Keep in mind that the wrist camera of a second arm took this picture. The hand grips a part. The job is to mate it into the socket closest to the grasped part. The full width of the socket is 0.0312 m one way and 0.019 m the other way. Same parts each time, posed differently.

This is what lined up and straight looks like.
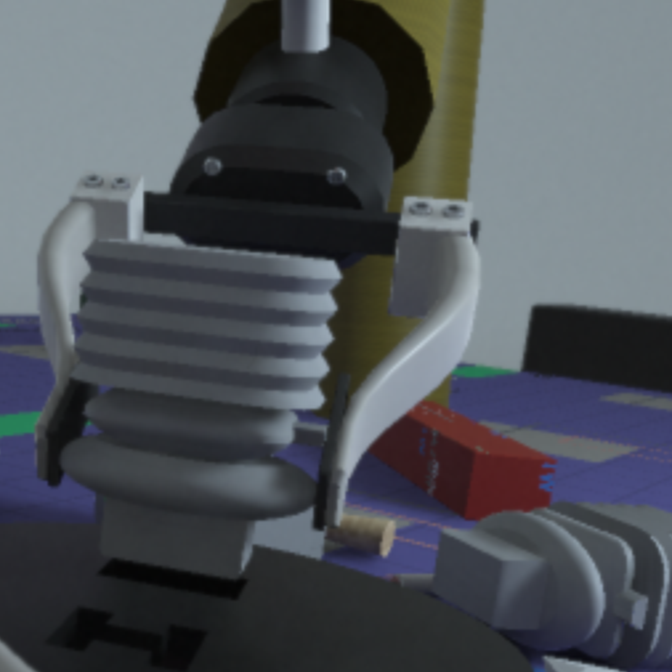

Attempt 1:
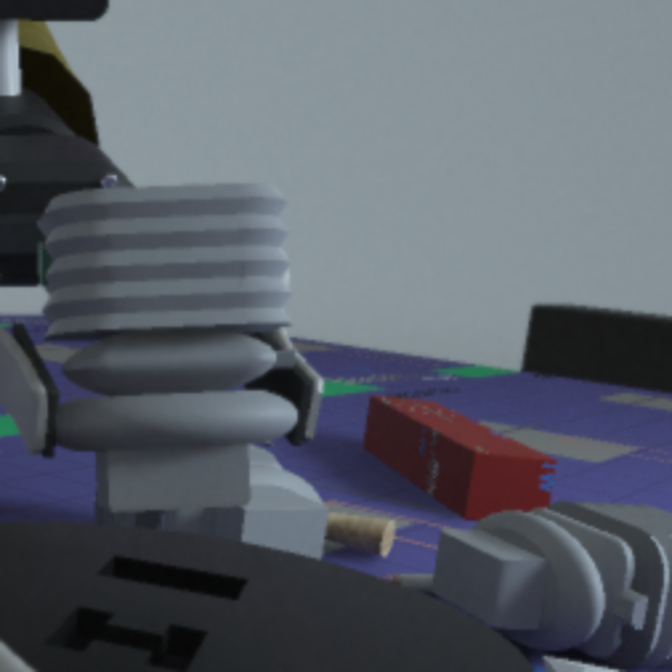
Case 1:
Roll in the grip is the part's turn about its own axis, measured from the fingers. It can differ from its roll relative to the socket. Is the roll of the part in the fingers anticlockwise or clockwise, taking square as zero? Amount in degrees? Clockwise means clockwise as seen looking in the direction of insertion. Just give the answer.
Clockwise, 8 degrees
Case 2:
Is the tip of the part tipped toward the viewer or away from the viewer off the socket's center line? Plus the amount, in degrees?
Toward, 8 degrees
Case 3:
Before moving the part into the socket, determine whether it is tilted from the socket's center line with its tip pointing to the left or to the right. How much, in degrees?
Right, 9 degrees
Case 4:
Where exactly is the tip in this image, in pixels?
(171,506)
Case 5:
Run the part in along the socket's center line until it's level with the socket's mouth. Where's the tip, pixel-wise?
(163,573)

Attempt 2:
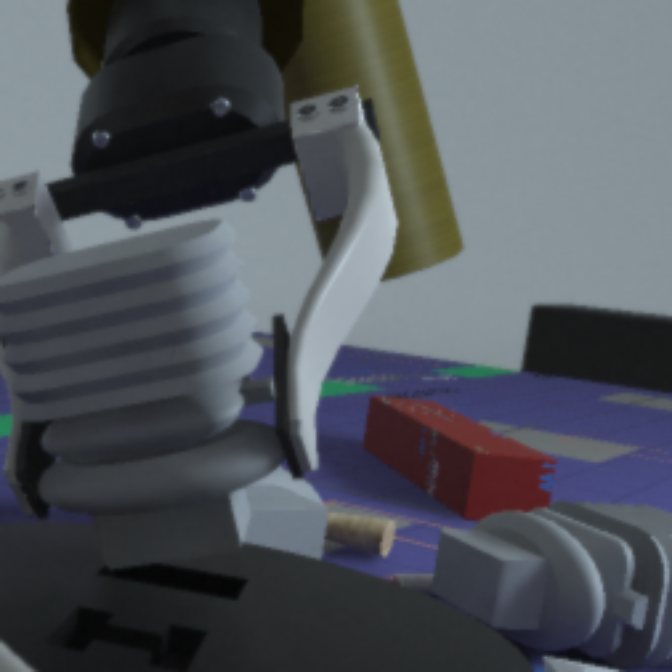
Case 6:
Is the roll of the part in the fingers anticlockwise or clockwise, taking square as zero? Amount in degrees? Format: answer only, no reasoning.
0 degrees
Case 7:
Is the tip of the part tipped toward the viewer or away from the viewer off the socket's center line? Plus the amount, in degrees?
Away, 7 degrees
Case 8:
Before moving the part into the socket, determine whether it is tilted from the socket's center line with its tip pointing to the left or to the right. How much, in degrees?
Right, 20 degrees
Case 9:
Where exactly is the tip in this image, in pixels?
(180,545)
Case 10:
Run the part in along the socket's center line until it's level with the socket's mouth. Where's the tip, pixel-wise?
(176,571)

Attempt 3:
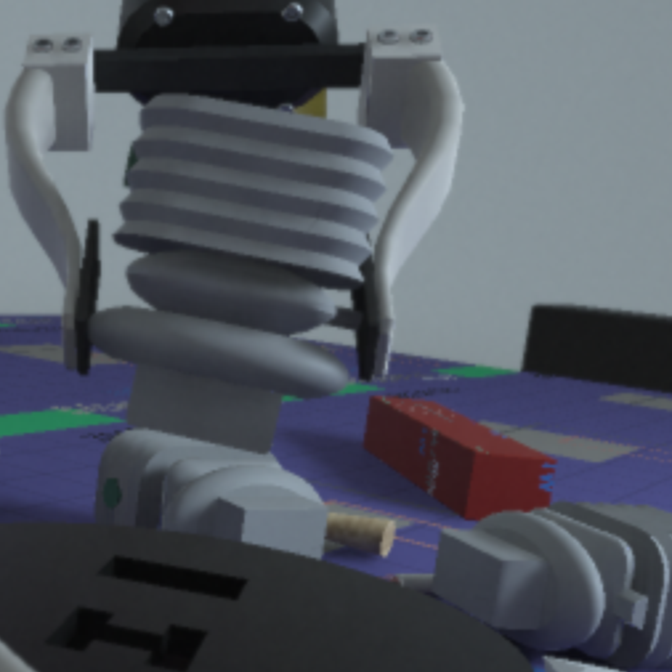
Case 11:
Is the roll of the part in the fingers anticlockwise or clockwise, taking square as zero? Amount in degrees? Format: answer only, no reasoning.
Anticlockwise, 1 degree
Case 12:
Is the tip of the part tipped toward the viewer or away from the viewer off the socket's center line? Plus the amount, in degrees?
Toward, 8 degrees
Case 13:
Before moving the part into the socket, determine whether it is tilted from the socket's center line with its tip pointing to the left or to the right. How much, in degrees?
Left, 6 degrees
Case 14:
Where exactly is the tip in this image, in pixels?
(194,438)
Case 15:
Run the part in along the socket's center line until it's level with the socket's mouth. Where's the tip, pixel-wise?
(177,580)
